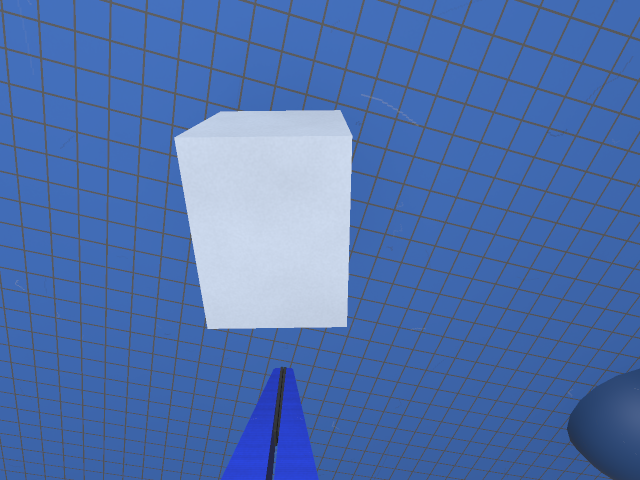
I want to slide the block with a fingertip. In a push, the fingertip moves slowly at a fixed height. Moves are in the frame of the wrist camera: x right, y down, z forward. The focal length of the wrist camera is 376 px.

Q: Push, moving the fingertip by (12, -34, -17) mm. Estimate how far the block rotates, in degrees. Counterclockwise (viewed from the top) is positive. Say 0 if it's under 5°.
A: 12

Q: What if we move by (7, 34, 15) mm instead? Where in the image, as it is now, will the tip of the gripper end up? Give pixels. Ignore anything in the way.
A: (303, 445)

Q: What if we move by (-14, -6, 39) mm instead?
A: (261, 331)

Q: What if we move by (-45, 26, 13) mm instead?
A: (172, 429)

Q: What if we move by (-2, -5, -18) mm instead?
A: (273, 377)

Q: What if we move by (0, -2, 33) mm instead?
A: (291, 343)
